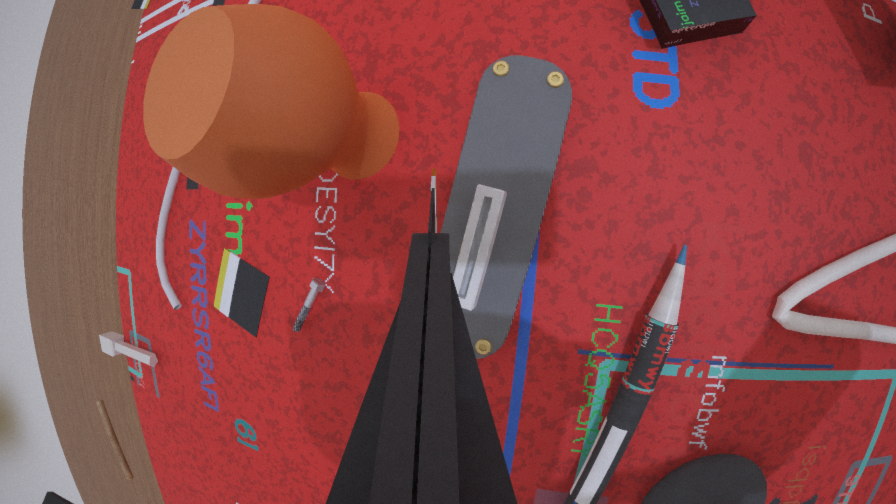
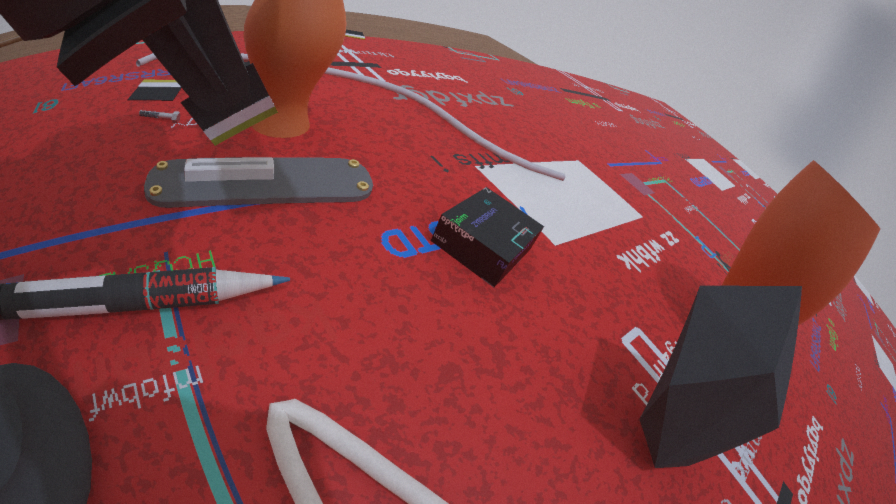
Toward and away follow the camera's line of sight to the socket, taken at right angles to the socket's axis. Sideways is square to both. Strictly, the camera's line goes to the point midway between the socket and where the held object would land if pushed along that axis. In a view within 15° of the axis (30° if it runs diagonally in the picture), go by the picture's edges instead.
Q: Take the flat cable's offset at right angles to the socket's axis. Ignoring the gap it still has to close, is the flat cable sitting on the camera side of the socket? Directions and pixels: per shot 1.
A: No
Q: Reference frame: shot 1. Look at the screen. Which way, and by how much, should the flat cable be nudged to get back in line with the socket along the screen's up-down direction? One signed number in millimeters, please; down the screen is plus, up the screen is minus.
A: +9.2 mm
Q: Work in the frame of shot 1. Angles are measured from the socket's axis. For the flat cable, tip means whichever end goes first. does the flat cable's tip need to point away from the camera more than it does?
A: no
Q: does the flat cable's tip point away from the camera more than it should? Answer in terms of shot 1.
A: yes
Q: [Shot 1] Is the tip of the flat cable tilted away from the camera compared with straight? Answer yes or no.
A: yes
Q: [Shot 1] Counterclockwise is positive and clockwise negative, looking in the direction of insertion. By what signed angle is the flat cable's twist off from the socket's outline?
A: +10°
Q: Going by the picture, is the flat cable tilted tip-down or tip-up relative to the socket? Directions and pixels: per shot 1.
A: tip-up
